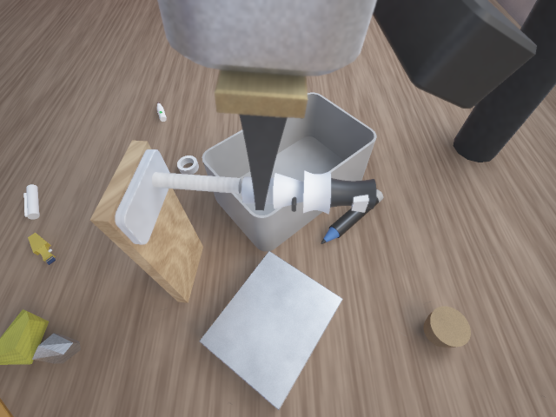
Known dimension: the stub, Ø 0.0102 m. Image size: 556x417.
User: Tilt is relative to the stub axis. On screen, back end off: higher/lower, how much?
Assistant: Higher, 2°
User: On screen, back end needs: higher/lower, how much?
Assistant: Lower, 2°
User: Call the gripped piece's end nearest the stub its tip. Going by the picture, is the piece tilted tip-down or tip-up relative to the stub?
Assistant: tip-down
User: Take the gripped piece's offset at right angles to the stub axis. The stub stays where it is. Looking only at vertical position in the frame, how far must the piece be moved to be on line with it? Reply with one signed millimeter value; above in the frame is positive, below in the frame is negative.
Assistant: +3 mm
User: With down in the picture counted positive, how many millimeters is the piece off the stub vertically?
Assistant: 3 mm
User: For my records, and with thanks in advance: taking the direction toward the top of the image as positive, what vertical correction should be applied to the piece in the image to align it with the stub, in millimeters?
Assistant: +3 mm
